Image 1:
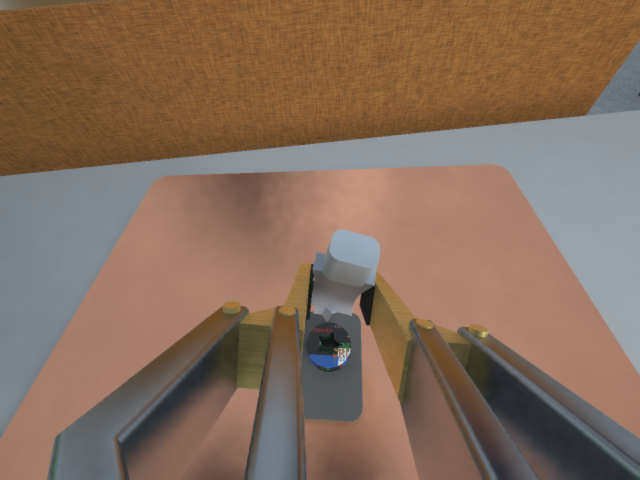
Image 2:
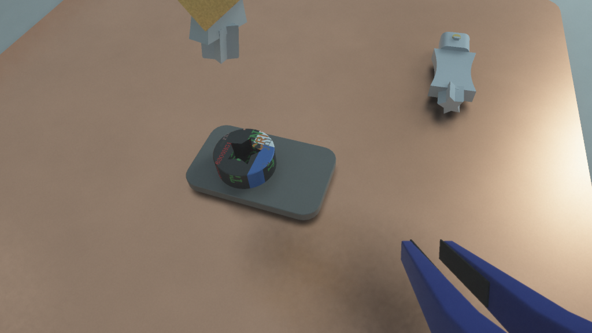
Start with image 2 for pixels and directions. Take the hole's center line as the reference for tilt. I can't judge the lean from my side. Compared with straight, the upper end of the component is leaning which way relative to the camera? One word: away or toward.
away
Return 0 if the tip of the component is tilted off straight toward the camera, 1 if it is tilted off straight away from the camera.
0
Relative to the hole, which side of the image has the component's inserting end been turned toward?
Left
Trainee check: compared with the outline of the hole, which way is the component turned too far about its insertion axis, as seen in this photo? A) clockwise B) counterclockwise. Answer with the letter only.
A
